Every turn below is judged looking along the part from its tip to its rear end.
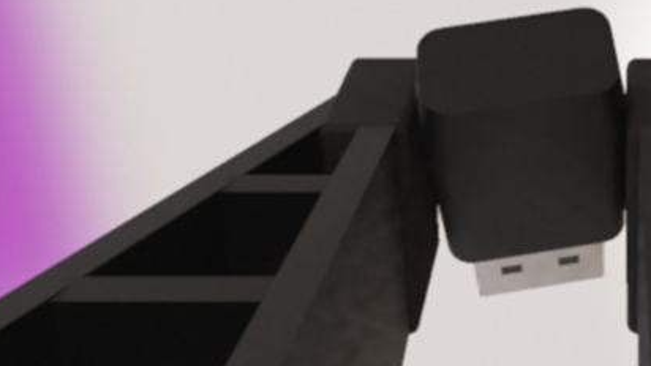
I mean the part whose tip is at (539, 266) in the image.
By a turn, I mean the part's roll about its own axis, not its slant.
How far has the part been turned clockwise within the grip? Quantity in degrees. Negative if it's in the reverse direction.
10
